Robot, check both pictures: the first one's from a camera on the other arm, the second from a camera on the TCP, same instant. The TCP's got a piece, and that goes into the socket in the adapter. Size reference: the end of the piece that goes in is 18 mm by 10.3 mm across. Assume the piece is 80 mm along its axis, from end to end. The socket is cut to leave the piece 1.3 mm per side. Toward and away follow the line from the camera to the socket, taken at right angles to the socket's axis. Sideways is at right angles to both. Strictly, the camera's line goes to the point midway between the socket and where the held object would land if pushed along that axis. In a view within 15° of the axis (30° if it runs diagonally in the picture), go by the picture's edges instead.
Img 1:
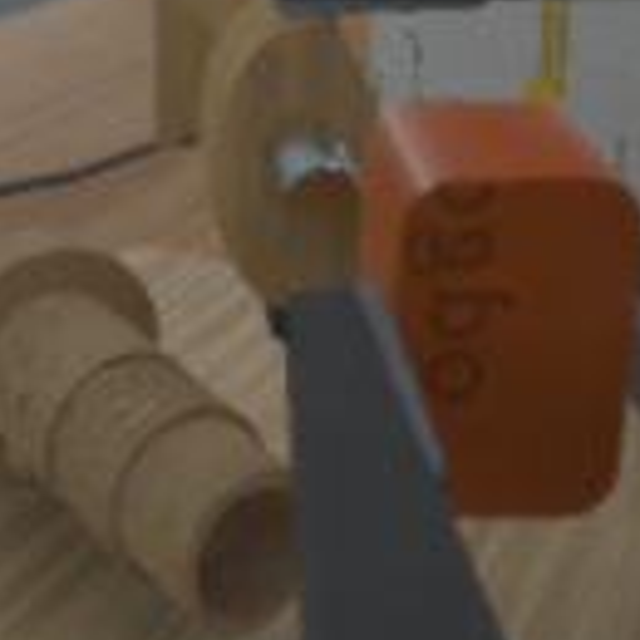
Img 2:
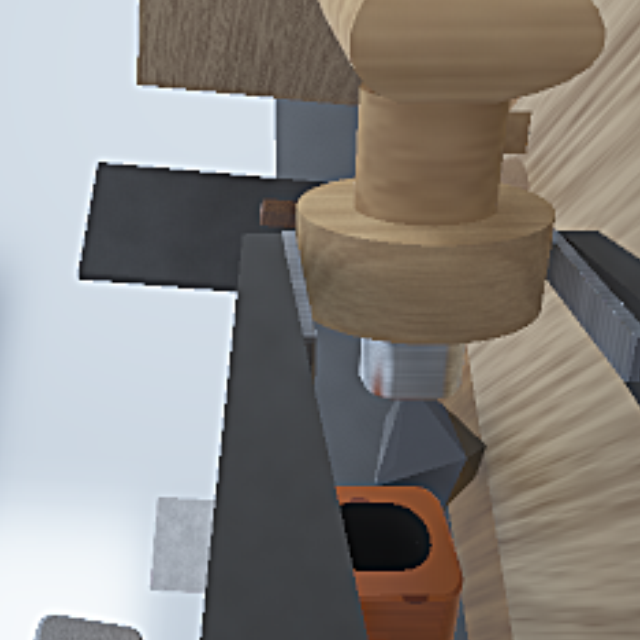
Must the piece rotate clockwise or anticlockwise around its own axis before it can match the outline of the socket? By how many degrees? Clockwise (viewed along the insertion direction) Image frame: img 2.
0.0°
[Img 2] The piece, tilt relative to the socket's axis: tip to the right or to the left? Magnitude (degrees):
right, 1.0°
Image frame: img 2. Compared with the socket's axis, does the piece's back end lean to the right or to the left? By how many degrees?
left, 1.0°
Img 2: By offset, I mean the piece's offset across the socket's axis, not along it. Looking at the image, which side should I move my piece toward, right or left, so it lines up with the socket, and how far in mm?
Left, 3.3 mm
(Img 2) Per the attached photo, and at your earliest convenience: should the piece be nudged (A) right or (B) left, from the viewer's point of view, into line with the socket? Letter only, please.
B
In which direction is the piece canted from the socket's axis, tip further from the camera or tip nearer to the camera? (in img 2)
nearer
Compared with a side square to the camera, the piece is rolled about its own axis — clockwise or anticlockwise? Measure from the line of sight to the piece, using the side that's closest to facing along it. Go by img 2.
anticlockwise
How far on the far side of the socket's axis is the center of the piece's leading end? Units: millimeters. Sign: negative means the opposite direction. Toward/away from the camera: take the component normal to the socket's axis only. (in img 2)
+11.7
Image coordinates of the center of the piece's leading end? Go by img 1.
[323, 228]
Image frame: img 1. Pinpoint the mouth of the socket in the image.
[457, 284]
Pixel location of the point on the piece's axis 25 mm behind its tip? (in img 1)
[288, 149]
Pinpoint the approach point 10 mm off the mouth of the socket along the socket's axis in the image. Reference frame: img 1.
[435, 240]
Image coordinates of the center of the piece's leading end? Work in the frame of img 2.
[409, 379]
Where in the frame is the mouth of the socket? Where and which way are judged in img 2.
[373, 535]
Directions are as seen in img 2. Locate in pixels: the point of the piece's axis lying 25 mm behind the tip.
[419, 259]
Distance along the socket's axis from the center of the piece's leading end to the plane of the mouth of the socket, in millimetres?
26.5 mm
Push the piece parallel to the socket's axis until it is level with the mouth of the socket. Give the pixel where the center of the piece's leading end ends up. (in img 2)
[397, 484]
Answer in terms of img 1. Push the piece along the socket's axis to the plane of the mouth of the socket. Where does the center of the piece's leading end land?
[357, 341]
